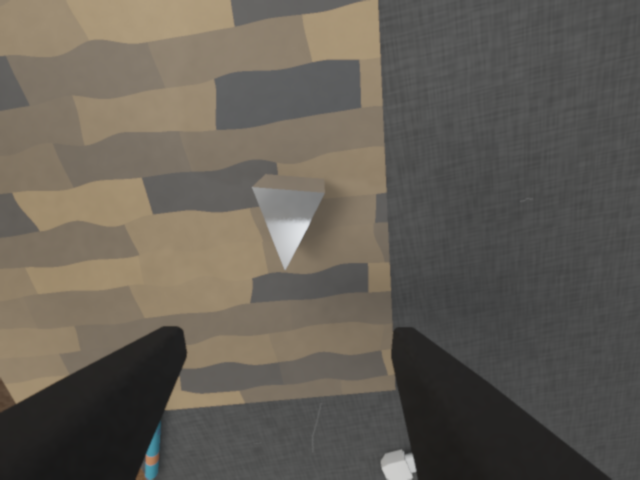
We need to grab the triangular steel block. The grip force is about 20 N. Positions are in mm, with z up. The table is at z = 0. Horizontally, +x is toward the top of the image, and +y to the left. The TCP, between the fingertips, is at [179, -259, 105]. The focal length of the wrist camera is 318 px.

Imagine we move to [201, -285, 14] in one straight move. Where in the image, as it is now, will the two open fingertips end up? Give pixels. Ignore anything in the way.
[288, 205] and [405, 206]

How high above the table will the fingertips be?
14 mm

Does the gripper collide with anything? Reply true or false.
true

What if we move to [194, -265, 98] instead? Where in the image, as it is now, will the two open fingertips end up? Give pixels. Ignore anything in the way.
[204, 290] and [406, 291]

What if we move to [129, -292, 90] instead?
[295, 418] and [452, 419]

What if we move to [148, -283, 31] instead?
[286, 303] and [402, 303]

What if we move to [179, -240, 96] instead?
[138, 325] and [329, 325]

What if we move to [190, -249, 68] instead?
[192, 261] and [350, 262]

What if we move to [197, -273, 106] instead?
[220, 296] and [443, 297]
